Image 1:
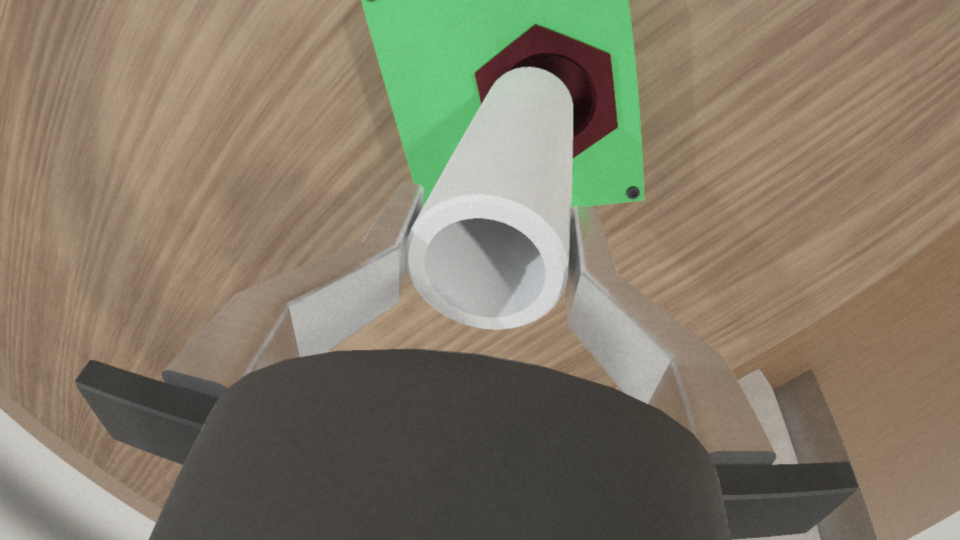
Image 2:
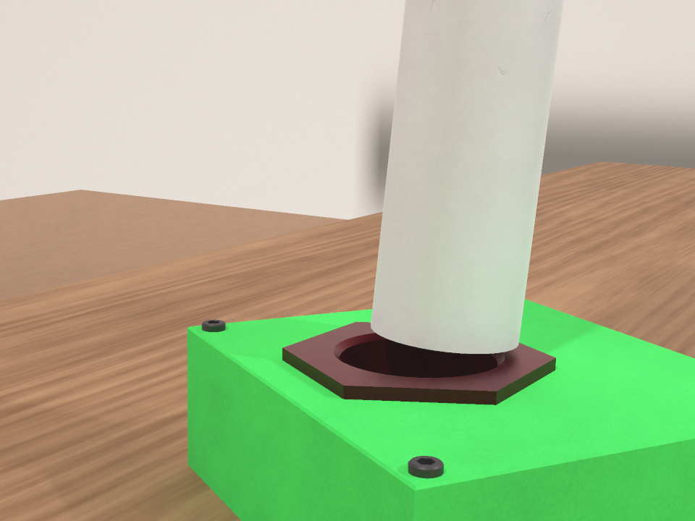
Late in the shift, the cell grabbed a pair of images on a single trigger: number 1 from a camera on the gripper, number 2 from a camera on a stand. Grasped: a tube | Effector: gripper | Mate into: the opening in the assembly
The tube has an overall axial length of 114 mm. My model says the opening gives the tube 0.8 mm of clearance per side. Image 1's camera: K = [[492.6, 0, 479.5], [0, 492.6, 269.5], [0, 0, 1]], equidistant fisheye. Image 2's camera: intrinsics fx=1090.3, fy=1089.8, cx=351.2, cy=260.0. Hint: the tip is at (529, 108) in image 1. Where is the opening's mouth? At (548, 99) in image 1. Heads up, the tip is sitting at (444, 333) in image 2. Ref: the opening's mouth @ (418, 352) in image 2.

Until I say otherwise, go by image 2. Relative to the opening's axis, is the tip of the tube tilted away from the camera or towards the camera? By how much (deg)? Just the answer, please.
1° towards
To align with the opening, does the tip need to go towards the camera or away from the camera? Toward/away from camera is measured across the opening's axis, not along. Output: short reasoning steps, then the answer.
Image 2: tip at (444, 333), opening at (418, 352)
Image 1: tip at (529, 108), opening at (548, 99)
Let g be the gap along the axis, d the offset away from image 2's camera, and s the offset to the right in image 2
s ≈ 6.0 mm
In image 2 it looks 4.9 mm out along the axis: 0.96 g + 0.27 d = 4.9
In image 1 it looks 3.1 mm out along the axis: 0.29 g + 0.84 d - 0.47 s = 3.1
Solving: g = 3.5 mm, d = 5.9 mm
Final answer: Towards
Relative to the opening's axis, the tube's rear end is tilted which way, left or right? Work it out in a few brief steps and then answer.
Tip at (444, 333)
50 mm back along its center line: (468, 128)
If it were straight, that would be at (452, 127)
The difference has a component of 16.2 px right
At about 4.27 px/mm, that's 16.2 / 4.27 = 3.8 mm
Its rear end leans asin(3.8 / 50) = 4° that way, so its tip points left
Final answer: Right
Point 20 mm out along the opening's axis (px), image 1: (549, 114)
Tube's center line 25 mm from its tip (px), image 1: (523, 129)
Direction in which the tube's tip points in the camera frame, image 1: [0.17, -0.59, 0.79]
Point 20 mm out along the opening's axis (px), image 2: (421, 270)
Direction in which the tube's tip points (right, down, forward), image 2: [-0.10, 0.98, 0.17]
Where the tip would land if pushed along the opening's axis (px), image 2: (443, 347)
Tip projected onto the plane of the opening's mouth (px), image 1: (529, 106)
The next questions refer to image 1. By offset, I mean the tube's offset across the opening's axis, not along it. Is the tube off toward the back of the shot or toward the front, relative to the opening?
Toward the back
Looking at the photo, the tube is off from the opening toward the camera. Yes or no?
No
